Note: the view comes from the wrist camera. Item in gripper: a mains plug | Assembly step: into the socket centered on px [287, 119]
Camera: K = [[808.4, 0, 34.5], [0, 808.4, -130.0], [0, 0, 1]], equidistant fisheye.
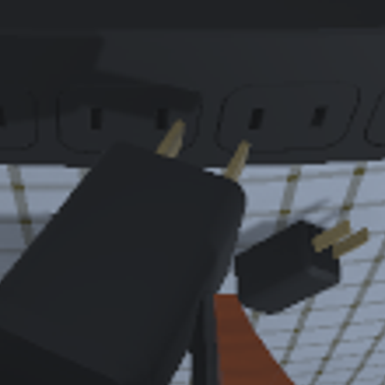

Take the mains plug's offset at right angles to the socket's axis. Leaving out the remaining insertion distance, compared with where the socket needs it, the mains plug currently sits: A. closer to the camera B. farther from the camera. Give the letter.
A
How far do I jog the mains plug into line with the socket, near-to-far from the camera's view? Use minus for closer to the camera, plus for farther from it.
+7 mm
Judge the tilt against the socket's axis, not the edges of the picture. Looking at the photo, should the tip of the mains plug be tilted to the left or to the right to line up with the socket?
To the left.
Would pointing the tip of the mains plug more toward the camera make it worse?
No
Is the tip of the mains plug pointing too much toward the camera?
No
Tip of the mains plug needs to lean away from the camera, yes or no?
No
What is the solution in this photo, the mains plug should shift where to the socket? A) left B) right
B
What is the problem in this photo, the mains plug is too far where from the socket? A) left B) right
A
